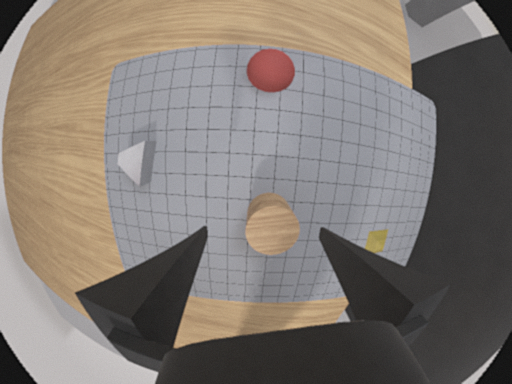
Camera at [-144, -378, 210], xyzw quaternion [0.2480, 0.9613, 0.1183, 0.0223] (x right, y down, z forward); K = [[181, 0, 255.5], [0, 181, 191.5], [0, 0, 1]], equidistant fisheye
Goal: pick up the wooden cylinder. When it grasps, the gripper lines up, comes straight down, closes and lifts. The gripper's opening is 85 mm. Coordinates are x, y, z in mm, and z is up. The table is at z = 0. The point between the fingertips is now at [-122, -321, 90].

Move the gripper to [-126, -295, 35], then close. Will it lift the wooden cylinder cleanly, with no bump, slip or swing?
Yes

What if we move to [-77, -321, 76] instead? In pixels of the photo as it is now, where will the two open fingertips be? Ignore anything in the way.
[172, 243] and [266, 248]

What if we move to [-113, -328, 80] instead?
[197, 224] and [302, 226]

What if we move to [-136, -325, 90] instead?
[220, 219] and [333, 219]

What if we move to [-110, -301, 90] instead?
[210, 256] and [314, 257]
